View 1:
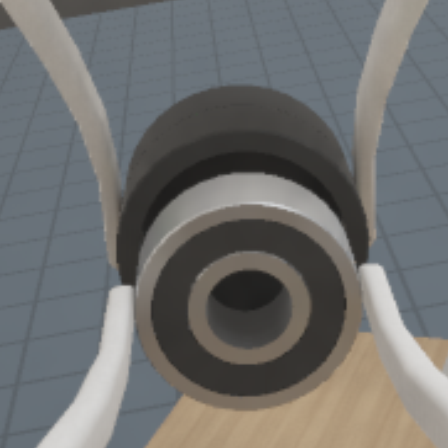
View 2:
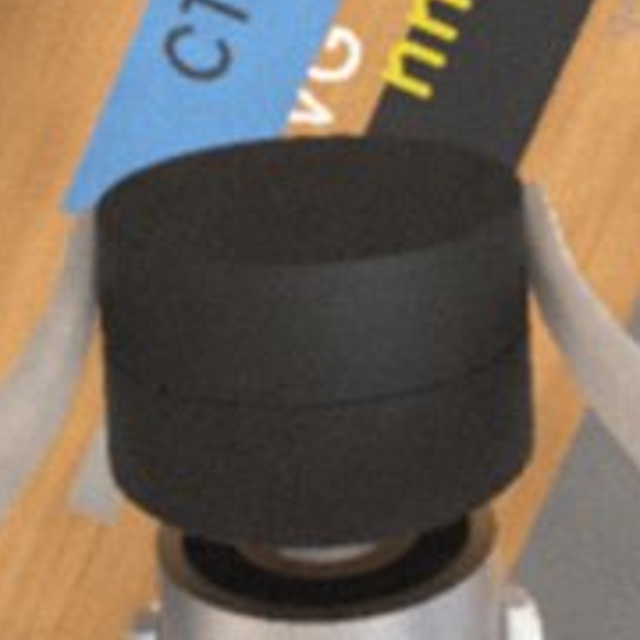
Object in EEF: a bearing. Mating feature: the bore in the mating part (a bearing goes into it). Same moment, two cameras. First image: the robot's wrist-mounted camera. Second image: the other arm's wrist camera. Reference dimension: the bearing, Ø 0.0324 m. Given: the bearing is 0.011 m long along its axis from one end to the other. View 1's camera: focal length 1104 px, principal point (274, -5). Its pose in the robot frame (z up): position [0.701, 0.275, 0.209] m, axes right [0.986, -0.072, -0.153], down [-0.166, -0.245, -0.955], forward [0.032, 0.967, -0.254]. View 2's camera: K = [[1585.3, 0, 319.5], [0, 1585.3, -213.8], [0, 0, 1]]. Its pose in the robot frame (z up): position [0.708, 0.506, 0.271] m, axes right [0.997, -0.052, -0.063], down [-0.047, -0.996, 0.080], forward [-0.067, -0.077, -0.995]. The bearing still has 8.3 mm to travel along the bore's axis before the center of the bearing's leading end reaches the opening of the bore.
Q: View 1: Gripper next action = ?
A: It's lined up and straight, so slide it straight in.
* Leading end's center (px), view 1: (245, 273)
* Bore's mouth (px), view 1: (243, 249)
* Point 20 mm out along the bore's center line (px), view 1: (249, 311)
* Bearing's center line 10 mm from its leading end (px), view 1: (248, 305)
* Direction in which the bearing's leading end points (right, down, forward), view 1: [-0.07, -0.21, 0.98]
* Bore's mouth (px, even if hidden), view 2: (321, 440)
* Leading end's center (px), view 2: (326, 526)
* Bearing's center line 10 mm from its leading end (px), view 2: (331, 629)
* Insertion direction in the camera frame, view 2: [-0.05, -1.00, -0.04]
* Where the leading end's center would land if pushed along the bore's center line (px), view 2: (321, 440)
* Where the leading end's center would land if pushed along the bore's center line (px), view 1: (243, 249)
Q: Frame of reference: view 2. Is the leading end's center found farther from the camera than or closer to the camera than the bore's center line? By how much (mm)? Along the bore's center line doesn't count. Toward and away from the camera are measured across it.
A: 0.0 mm
